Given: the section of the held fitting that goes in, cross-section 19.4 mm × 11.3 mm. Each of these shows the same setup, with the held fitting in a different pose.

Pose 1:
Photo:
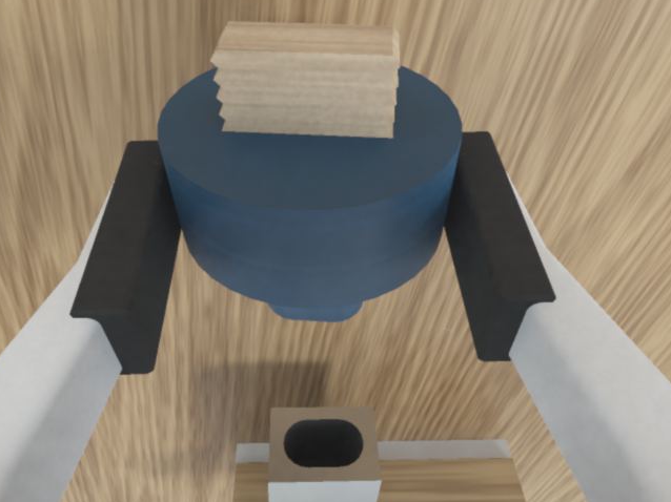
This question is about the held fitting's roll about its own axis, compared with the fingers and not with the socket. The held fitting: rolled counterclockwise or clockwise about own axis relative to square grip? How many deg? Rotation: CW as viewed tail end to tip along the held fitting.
Clockwise, 6 degrees

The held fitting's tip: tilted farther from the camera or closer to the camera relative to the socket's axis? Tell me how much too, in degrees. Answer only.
Farther, 5 degrees

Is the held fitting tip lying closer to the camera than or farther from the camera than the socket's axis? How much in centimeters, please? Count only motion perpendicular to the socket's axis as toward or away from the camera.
Closer, 0.25 cm

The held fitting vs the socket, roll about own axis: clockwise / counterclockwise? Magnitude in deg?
Clockwise, 6 degrees

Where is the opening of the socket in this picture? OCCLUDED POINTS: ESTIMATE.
(323, 442)

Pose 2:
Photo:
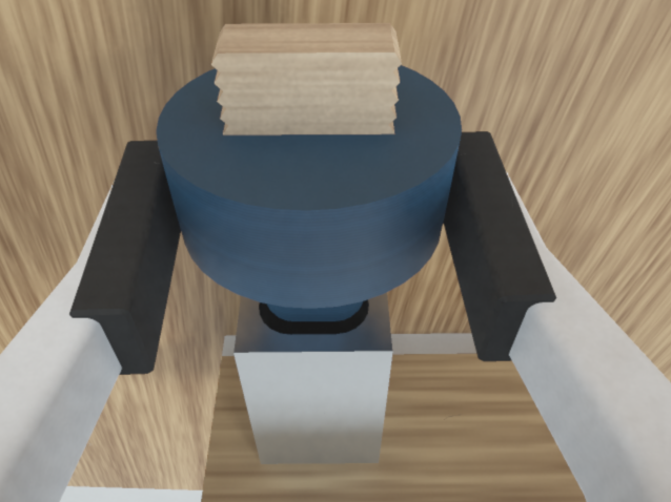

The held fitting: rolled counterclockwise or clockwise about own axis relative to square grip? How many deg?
Clockwise, 2 degrees

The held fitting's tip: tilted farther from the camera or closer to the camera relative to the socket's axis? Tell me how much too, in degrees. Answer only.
0 degrees

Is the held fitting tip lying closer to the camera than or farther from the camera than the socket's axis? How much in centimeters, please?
Farther, 0.12 cm

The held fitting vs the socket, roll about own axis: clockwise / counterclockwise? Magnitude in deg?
0 degrees

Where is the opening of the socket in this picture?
(313, 304)

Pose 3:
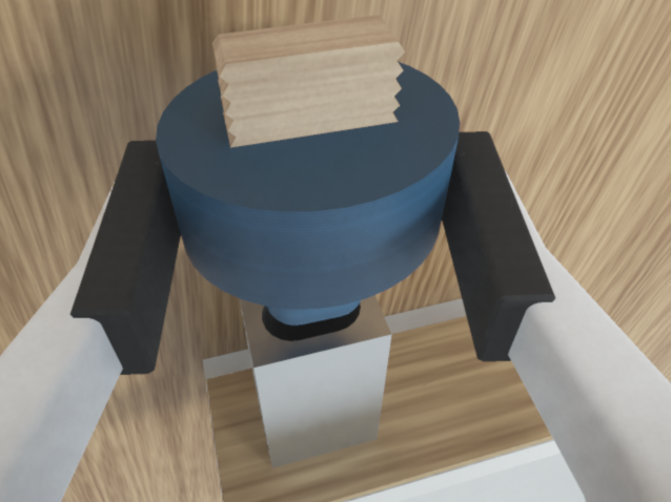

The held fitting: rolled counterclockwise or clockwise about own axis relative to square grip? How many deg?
Counterclockwise, 12 degrees

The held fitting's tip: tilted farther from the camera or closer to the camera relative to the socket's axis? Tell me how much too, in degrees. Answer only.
0 degrees

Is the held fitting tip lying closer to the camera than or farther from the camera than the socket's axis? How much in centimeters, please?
Closer, 0.50 cm

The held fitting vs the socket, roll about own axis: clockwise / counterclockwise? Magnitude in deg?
Clockwise, 1 degree

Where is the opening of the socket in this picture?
(311, 309)

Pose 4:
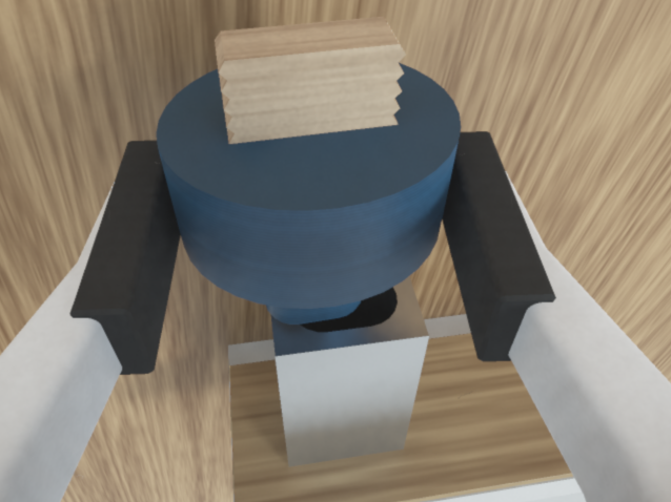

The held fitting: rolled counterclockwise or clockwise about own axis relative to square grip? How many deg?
Counterclockwise, 9 degrees

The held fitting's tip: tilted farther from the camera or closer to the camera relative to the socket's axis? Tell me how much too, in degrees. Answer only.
0 degrees

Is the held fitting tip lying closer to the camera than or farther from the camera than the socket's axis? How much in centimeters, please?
Closer, 0.04 cm

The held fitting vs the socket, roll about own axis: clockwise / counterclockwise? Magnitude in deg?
Counterclockwise, 2 degrees

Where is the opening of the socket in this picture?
(343, 300)

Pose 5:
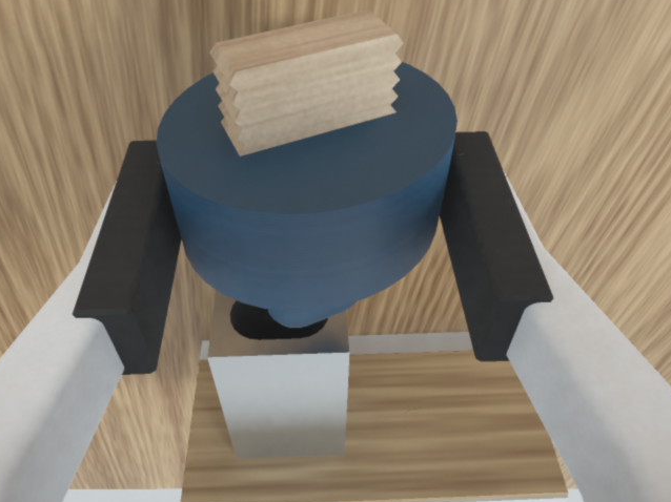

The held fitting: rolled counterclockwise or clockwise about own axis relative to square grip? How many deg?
Counterclockwise, 23 degrees

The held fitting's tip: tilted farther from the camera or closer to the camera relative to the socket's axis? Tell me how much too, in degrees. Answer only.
0 degrees

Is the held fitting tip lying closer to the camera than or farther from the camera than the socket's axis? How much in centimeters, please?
Closer, 0.58 cm

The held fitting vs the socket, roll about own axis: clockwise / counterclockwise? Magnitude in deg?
Counterclockwise, 23 degrees

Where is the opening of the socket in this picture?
(279, 312)

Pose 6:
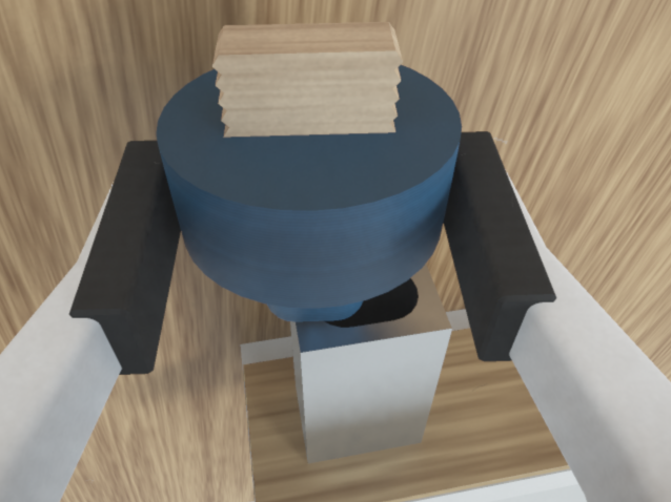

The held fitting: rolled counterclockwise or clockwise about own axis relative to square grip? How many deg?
0 degrees

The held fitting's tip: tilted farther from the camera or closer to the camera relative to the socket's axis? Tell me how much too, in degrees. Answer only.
0 degrees

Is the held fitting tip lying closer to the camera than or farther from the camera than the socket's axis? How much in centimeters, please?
Closer, 0.16 cm

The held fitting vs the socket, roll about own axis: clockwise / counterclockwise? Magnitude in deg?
Clockwise, 8 degrees

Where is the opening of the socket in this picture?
(364, 295)

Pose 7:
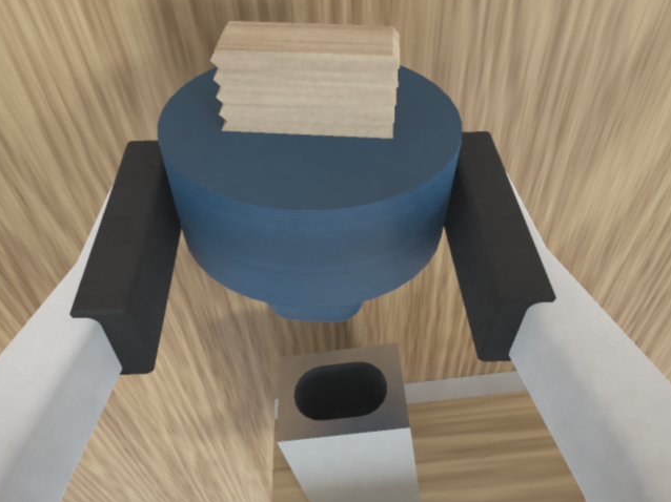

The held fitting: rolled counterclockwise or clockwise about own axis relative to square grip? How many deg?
Clockwise, 7 degrees

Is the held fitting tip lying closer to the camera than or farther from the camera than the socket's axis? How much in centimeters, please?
Farther, 0.40 cm

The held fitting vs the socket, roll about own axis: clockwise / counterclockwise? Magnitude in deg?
Clockwise, 7 degrees

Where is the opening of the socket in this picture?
(340, 390)

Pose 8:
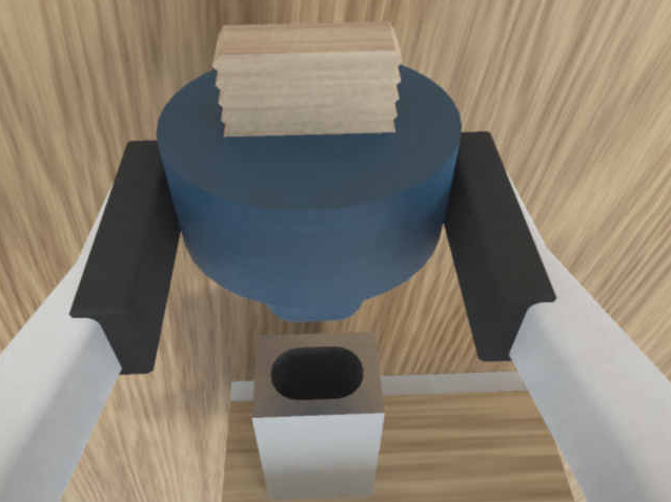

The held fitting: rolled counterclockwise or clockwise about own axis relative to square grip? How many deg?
0 degrees

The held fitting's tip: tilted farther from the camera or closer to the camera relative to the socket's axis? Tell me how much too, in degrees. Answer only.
0 degrees

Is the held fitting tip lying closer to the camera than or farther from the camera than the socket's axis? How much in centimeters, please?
0.00 cm

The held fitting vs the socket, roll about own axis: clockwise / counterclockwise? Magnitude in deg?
0 degrees

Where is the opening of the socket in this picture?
(317, 372)
